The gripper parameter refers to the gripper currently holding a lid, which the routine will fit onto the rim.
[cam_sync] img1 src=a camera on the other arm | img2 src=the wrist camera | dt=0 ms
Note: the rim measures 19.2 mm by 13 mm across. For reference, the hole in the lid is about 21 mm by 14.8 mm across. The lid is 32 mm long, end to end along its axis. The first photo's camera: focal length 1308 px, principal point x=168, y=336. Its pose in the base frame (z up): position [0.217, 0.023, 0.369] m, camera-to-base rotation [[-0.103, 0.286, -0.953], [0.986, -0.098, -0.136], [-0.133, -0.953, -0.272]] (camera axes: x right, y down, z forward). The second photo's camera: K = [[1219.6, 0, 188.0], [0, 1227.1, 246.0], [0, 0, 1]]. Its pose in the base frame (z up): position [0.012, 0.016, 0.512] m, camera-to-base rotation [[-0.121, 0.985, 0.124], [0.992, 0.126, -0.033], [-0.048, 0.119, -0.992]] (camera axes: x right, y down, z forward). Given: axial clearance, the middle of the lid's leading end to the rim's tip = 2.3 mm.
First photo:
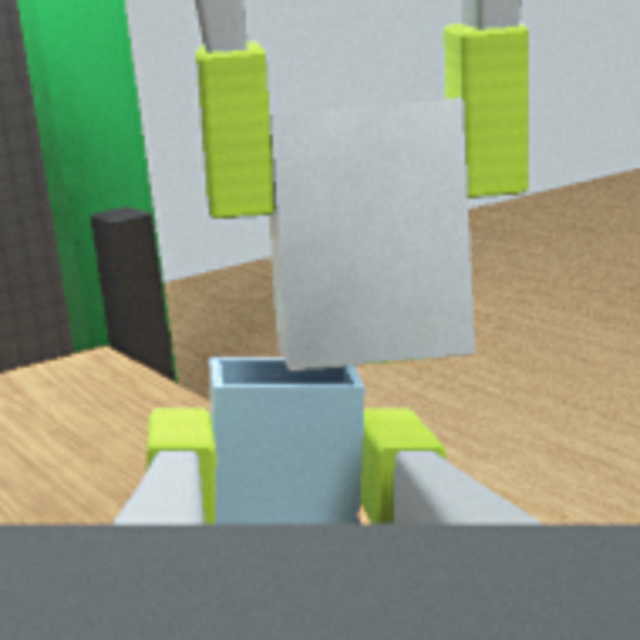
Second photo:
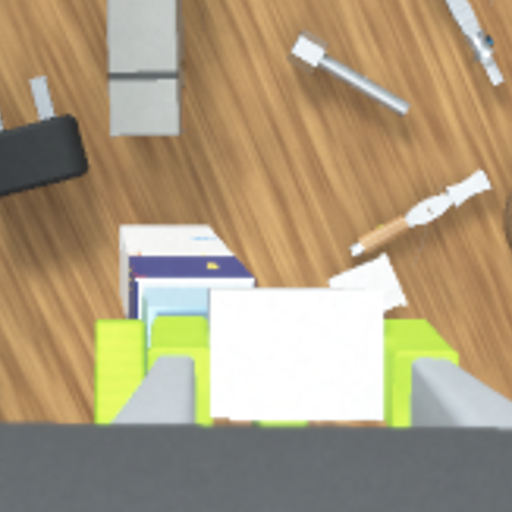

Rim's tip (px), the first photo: x=285, y=372
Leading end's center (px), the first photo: x=372, y=353
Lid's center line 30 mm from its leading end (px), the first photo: x=357, y=124
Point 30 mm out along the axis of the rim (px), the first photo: x=290, y=145
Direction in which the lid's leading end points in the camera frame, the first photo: [0.08, 0.99, 0.14]
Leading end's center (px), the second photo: x=278, y=341
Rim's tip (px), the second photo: x=206, y=345
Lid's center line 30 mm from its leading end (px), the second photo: x=295, y=353
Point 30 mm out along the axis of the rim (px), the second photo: x=227, y=389
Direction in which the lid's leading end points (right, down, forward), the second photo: [0.00, 0.02, 1.00]
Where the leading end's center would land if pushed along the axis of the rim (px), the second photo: x=276, y=338
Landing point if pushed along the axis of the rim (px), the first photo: x=371, y=369
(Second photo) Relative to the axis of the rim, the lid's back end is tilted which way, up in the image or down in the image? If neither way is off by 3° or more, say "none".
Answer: Up
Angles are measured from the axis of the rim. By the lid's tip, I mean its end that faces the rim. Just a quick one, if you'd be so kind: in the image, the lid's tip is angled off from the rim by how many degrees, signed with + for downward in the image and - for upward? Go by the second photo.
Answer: +8°
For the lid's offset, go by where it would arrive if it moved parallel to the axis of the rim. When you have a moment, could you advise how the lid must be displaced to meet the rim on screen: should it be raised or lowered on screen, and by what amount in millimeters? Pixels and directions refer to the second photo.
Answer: Lowered, 1.0 mm
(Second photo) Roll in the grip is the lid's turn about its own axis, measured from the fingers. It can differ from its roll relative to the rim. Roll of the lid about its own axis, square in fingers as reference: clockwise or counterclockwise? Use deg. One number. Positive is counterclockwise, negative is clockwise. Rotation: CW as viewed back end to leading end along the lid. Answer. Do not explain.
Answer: 0
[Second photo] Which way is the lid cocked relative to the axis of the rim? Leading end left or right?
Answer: Right
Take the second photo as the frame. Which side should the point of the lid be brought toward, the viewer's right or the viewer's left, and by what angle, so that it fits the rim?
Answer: The viewer's left, 5°
